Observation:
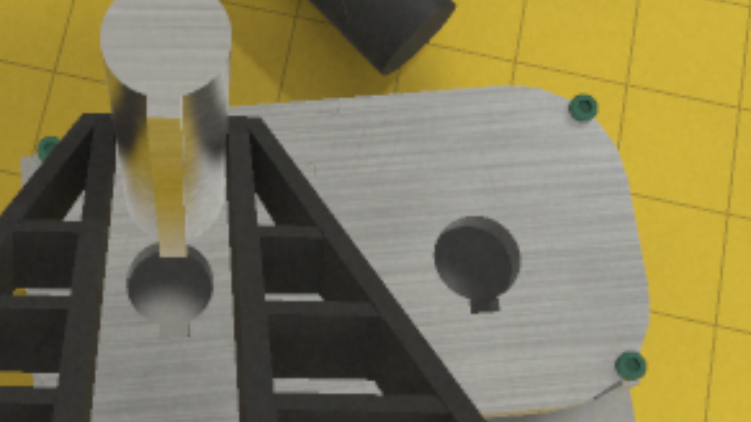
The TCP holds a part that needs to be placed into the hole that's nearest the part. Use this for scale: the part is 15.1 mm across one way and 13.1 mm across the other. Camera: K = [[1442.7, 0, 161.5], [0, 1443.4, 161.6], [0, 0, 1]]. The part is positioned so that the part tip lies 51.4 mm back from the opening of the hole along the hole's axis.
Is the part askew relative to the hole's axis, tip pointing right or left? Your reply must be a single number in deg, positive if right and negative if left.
1
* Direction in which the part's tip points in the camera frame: [0.02, 0.33, 0.94]
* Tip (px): (174, 193)
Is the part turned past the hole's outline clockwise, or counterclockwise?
clockwise
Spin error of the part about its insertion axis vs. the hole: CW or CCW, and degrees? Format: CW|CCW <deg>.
CW 6
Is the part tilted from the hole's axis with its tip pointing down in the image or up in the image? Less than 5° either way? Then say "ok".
ok
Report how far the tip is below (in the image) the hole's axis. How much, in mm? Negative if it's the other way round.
-0.1
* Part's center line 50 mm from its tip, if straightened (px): (179, 50)
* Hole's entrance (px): (170, 282)
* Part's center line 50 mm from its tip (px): (166, 39)
